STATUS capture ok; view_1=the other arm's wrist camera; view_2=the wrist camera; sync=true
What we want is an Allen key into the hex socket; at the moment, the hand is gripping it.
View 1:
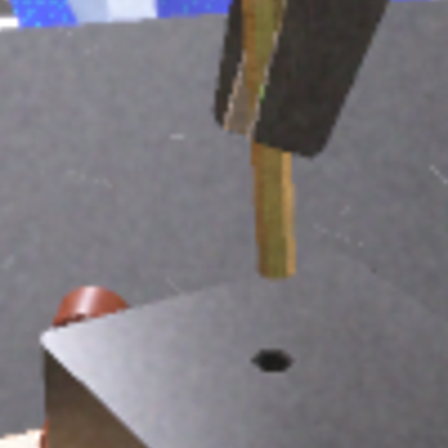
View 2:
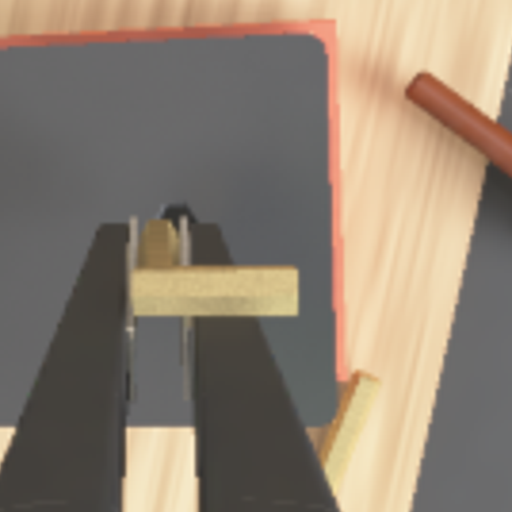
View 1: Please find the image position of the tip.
[277, 274]
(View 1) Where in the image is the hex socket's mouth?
[272, 360]
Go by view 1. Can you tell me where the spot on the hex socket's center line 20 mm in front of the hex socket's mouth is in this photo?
[279, 259]
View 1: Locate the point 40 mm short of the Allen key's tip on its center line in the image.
[265, 29]
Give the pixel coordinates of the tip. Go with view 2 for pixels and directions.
[158, 236]
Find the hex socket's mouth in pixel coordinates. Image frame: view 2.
[175, 223]
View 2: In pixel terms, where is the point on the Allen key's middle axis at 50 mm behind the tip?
[159, 294]
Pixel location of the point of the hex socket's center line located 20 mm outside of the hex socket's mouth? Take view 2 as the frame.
[160, 243]
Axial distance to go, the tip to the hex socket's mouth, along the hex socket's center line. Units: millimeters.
17.6 mm
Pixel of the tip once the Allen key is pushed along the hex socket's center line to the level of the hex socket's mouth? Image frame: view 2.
[172, 219]
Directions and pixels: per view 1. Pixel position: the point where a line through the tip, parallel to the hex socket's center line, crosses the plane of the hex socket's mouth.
[271, 363]
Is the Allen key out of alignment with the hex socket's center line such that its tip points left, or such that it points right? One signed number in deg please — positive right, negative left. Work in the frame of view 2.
-8
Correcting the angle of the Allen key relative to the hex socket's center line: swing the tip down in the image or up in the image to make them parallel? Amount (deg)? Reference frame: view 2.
Up, 2°
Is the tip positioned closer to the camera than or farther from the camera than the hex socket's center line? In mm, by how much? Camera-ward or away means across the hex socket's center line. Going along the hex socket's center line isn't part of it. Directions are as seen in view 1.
Closer, 0.9 mm
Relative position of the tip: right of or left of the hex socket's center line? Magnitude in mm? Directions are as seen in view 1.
Left, 0.2 mm
